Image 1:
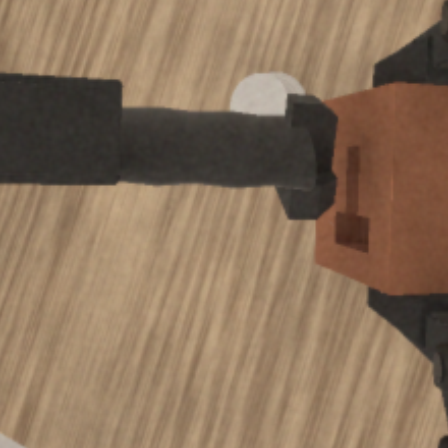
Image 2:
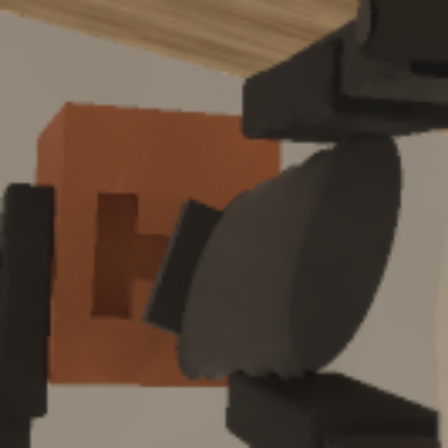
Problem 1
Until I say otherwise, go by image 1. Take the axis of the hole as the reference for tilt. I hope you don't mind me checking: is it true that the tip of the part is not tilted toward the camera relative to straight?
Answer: No
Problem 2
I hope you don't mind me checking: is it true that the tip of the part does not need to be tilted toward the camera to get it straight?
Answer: Yes
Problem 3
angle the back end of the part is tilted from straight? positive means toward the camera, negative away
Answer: -4.3°
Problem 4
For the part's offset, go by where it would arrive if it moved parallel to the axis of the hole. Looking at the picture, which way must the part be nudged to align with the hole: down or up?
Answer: Down
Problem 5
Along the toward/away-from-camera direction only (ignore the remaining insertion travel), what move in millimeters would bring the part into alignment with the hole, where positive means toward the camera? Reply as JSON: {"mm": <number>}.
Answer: {"mm": -4.5}
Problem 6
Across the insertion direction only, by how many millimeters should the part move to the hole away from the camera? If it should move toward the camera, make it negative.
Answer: +4.5 mm
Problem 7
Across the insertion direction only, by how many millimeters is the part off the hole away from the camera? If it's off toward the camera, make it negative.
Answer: -4.5 mm
